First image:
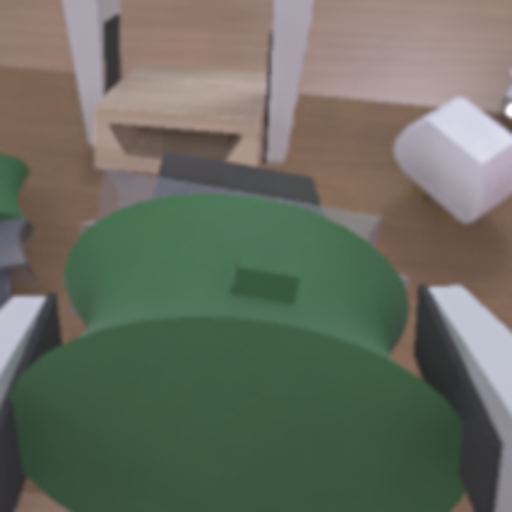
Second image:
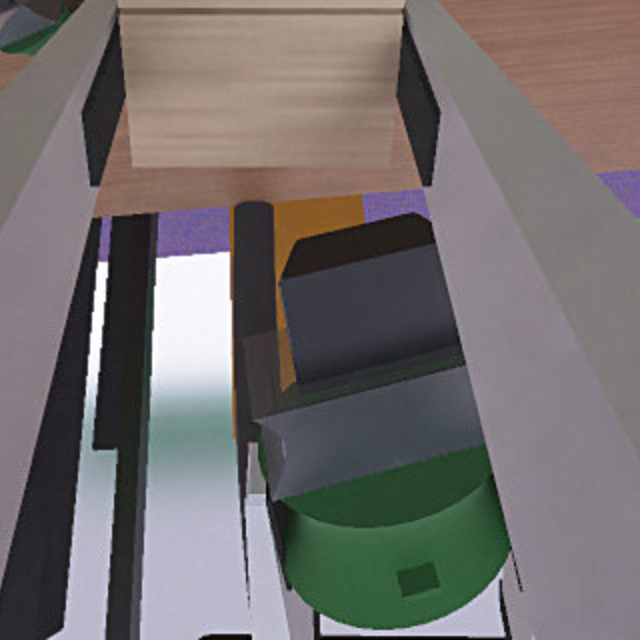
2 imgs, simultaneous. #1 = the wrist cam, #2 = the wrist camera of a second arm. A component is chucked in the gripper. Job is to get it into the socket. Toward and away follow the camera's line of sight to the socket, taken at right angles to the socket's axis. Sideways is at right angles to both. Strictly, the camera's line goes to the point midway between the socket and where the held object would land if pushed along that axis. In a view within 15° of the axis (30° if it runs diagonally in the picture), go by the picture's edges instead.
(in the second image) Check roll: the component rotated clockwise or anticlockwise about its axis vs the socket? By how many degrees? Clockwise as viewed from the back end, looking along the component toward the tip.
9° clockwise

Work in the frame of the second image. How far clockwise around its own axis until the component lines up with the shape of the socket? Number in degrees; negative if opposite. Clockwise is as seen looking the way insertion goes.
-9
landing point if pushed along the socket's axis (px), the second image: (369, 138)
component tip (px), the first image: (236, 179)
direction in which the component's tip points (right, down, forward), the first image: [-0.02, -0.36, 0.93]
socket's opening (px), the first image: (174, 144)
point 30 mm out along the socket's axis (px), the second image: (261, 254)
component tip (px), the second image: (362, 241)
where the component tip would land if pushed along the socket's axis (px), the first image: (249, 145)

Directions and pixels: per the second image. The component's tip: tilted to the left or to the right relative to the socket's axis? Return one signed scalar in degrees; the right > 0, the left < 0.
-8

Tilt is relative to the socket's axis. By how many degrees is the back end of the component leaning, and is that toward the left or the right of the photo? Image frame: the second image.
8°, toward the right.

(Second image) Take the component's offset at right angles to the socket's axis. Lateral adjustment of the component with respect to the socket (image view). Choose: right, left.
Left

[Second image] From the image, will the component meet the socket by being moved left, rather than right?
Yes
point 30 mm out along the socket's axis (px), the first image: (147, 185)
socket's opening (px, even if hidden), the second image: (261, 133)
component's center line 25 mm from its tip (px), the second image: (373, 331)
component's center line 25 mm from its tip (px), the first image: (237, 223)
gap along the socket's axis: 25 mm

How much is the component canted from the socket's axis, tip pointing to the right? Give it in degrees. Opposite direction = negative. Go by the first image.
-7

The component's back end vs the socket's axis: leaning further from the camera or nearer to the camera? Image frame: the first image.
nearer
